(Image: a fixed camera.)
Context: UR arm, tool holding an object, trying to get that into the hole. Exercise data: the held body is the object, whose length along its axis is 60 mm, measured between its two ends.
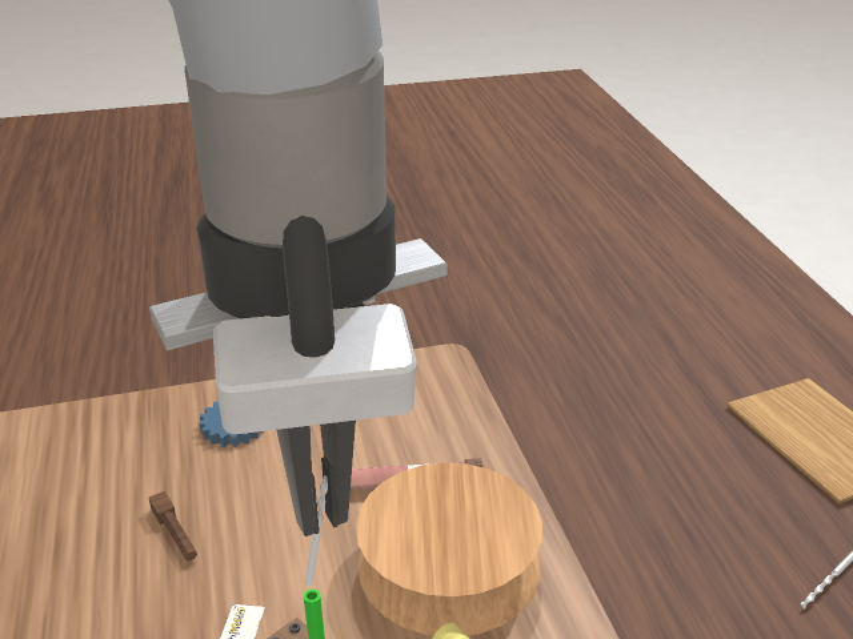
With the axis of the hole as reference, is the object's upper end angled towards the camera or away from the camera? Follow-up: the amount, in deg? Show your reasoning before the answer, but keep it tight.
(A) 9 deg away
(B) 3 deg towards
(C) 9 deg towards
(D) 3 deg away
If it were straight, the object would be seen about 43° from end-on
It's seen about 46° from end-on
Its upper end leans 46 - 43 = 3° away from the camera, so its leading end points towards the camera
=> D

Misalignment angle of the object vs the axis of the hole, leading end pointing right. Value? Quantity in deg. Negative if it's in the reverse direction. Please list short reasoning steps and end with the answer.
Leading end at x=308, y=583
50 mm back along its center line: x=322, y=496
If it were straight, that would be at x=299, y=500
The difference has a component of 23.8 px right
At about 2.4 px/mm, that's 23.8 / 2.4 = 9.9 mm
Its upper end leans asin(9.9 / 50) = 11° that way, so its leading end points left
=> -11
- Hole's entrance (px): x=311, y=595
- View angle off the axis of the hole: 42 deg
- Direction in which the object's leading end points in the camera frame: [-0.17, 0.87, 0.47]
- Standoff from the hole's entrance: 6.4 mm
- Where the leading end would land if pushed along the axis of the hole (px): x=309, y=593
